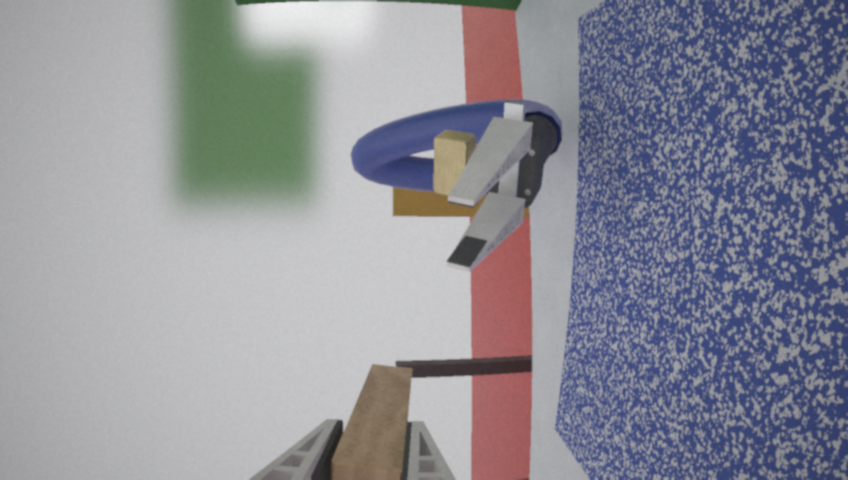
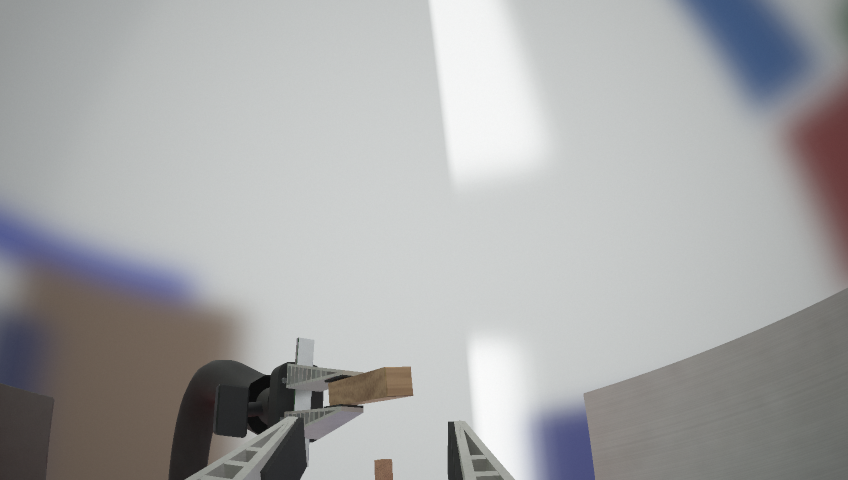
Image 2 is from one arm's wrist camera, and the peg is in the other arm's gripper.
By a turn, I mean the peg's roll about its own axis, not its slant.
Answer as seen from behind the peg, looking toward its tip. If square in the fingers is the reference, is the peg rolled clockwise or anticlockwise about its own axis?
Clockwise
